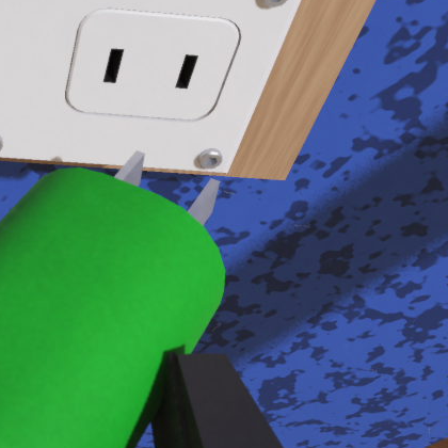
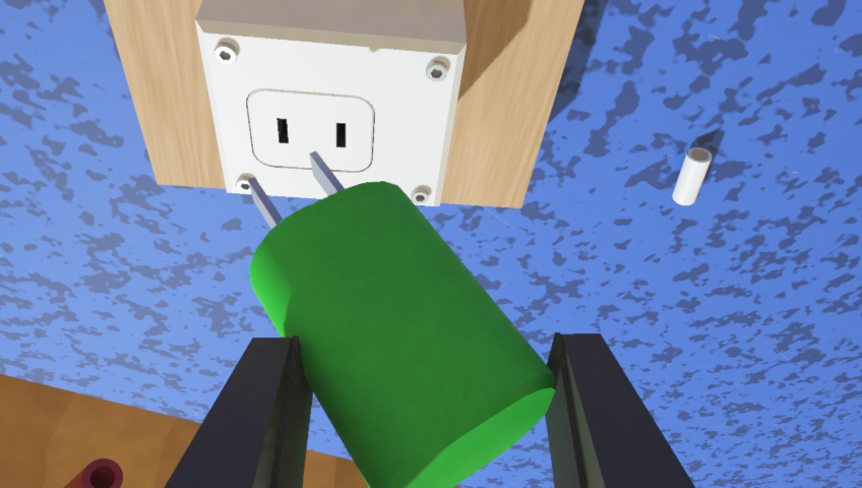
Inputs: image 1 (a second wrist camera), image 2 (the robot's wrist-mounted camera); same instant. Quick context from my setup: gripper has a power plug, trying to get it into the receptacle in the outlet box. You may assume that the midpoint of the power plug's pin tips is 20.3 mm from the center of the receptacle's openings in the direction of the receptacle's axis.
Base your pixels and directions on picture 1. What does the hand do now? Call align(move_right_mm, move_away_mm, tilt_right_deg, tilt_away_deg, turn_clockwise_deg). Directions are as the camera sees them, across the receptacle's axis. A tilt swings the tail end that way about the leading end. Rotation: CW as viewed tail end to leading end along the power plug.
align(-0.4, -6.8, 29, 16, 6)
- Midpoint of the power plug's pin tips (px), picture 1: (175, 179)
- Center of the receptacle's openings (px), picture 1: (150, 69)
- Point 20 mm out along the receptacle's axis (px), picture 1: (166, 148)
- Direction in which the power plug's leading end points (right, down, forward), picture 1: [0.53, -0.59, 0.62]
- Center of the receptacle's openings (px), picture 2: (312, 133)
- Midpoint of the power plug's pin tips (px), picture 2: (284, 174)
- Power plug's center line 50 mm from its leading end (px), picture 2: (425, 377)
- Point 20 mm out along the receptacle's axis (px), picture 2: (301, 197)
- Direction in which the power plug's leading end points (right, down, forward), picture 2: [-0.55, -0.69, 0.47]
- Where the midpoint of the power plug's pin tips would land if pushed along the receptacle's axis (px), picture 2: (296, 109)
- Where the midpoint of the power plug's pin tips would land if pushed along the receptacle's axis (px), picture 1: (158, 98)
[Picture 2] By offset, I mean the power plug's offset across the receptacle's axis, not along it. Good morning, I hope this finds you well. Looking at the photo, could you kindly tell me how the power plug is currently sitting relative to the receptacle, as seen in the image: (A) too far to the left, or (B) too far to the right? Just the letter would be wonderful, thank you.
A
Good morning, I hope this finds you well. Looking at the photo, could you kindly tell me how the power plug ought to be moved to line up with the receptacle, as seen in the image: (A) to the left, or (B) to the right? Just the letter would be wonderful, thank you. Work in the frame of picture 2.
B
